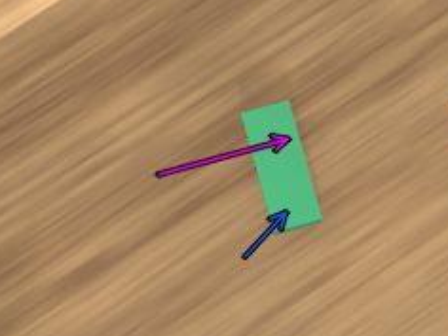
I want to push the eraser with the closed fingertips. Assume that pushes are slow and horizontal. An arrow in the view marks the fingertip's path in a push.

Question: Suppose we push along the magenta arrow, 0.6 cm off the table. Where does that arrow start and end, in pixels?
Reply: From [158, 174] to [287, 139]

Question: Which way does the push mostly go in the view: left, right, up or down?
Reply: right

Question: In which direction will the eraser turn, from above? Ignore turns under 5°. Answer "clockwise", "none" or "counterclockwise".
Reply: clockwise
